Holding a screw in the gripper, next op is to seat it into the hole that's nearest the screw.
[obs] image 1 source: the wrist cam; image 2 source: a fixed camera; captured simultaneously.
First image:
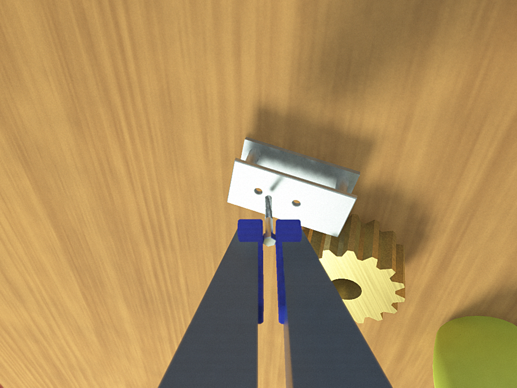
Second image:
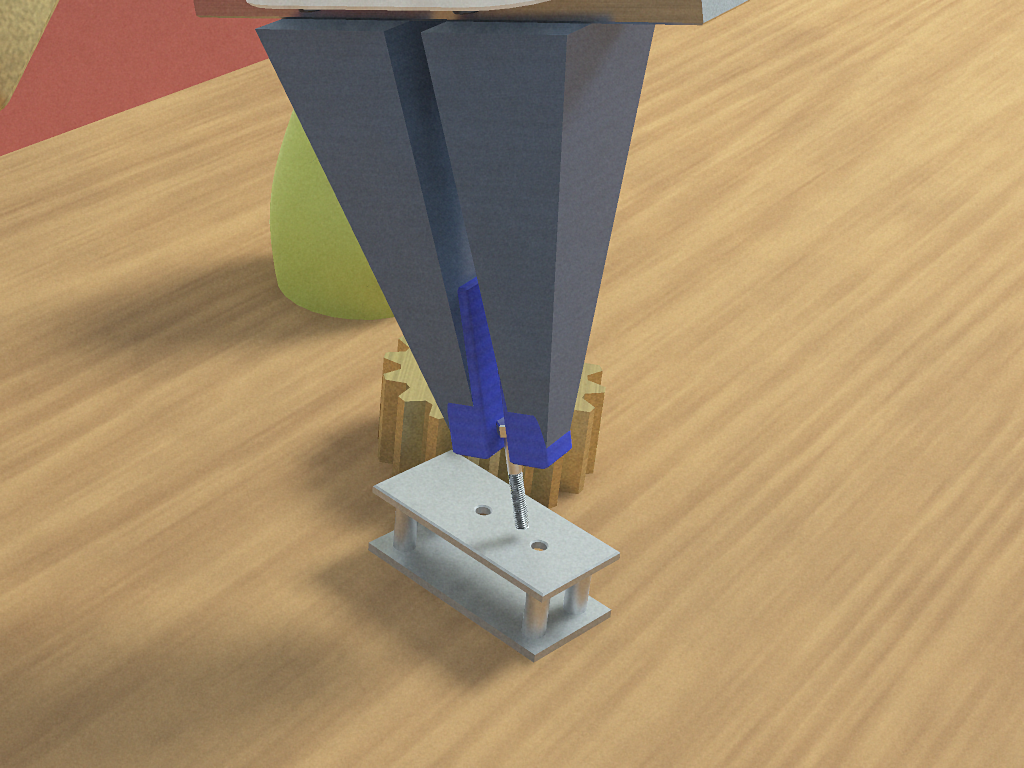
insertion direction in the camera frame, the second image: [-0.10, 0.86, 0.50]
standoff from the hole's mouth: 2.1 mm
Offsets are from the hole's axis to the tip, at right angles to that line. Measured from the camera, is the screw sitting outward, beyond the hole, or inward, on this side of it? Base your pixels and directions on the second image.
Outward
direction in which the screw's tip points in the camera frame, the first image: [0.00, -0.66, 0.75]
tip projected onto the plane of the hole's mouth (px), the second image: (521, 535)
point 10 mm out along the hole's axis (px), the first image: (251, 207)
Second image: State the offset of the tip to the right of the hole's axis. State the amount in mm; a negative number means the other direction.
-3.9
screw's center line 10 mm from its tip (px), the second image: (516, 483)
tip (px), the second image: (522, 527)
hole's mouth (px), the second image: (539, 545)
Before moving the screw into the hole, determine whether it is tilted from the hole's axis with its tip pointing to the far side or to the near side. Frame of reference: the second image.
near side
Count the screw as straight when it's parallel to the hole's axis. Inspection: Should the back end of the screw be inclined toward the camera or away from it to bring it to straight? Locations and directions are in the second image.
The back end should be inclined 6° toward the camera.
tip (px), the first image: (268, 197)
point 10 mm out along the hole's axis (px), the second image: (544, 504)
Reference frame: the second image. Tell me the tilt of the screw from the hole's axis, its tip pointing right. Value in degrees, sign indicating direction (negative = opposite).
13
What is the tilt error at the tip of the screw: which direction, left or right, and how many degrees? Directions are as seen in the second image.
Right, 13°
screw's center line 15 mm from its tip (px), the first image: (268, 224)
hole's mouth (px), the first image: (258, 191)
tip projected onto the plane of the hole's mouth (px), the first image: (269, 194)
